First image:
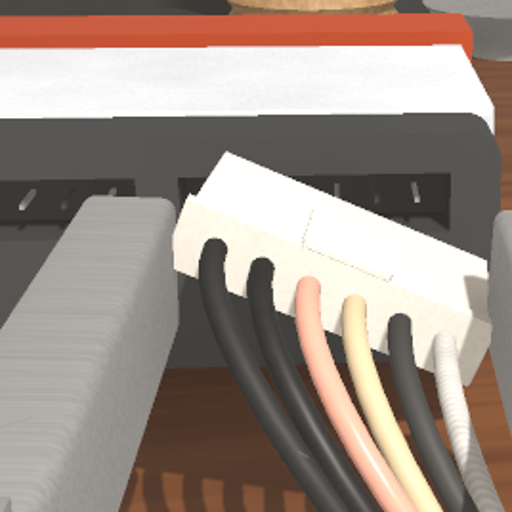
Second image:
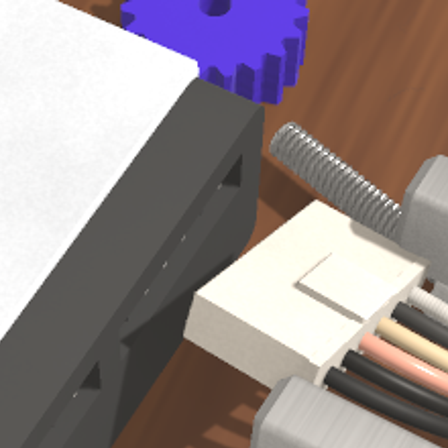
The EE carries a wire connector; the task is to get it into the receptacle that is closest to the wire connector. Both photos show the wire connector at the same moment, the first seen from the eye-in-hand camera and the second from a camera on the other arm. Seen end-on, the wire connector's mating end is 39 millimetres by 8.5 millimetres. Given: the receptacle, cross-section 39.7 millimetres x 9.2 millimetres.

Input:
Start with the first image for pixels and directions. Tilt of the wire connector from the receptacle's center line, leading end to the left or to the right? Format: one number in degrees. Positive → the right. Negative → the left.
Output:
5
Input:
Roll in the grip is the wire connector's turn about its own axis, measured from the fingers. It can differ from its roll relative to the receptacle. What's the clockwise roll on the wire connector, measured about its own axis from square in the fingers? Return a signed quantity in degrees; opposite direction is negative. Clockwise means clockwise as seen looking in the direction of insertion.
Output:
20
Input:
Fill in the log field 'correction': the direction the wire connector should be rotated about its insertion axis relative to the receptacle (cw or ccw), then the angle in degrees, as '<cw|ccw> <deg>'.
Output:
ccw 23
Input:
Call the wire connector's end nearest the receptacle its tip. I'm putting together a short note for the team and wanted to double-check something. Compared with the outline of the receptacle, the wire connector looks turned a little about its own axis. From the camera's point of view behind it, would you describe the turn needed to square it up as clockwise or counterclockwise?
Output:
Counterclockwise
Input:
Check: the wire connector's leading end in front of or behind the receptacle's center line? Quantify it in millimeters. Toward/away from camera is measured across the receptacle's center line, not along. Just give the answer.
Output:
behind, 0.6 mm
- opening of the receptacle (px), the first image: [316, 205]
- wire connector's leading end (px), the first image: [347, 232]
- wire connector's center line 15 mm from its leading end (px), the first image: [337, 272]
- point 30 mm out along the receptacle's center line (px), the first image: [313, 283]
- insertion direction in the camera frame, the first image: [-0.08, -0.39, 0.92]
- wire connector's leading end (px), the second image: [251, 264]
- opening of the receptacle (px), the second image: [182, 255]
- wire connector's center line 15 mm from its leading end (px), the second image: [329, 308]
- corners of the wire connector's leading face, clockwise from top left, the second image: [194, 291], [314, 198], [300, 239], [181, 335]
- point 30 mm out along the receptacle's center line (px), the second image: [348, 333]
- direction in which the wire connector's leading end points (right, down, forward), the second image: [-0.81, -0.52, 0.27]
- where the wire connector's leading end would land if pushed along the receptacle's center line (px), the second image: [195, 238]
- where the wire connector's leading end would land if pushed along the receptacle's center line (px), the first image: [346, 208]
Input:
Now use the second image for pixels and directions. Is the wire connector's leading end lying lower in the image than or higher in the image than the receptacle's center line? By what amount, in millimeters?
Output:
higher, 3.3 mm
